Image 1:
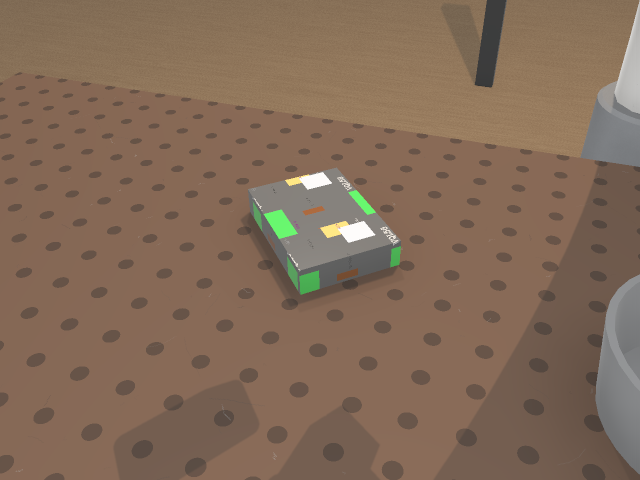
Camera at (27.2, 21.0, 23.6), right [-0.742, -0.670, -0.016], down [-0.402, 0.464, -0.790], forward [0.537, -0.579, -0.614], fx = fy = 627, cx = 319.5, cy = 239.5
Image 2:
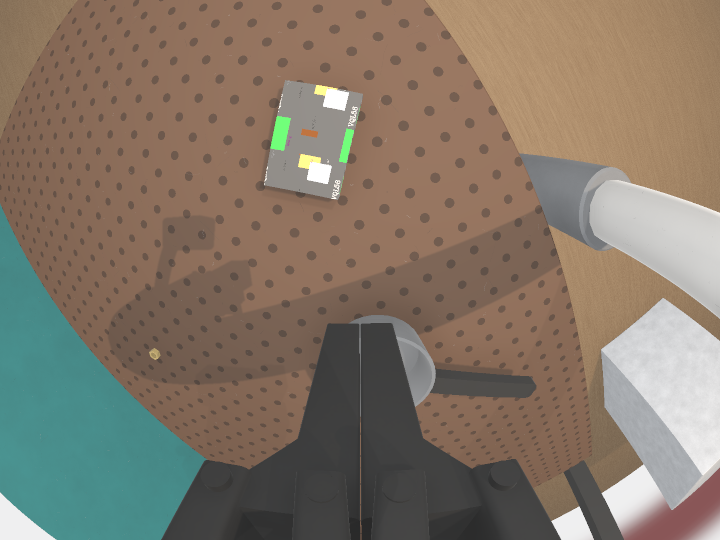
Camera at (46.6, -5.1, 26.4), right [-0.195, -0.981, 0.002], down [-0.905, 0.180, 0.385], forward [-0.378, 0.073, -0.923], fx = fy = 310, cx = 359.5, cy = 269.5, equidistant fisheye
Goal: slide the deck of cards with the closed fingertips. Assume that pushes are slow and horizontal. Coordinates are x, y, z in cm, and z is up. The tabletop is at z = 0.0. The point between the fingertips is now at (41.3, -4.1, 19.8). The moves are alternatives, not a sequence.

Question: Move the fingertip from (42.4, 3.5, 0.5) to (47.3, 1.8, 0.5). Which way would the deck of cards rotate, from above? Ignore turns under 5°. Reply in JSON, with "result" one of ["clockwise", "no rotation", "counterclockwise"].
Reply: {"result": "clockwise"}

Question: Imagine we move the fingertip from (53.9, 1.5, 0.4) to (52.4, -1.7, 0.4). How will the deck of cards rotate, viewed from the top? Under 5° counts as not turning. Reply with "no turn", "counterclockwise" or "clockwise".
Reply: clockwise

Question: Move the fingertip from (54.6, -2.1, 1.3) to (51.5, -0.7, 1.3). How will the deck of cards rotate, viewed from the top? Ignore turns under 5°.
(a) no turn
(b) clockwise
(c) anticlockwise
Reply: c
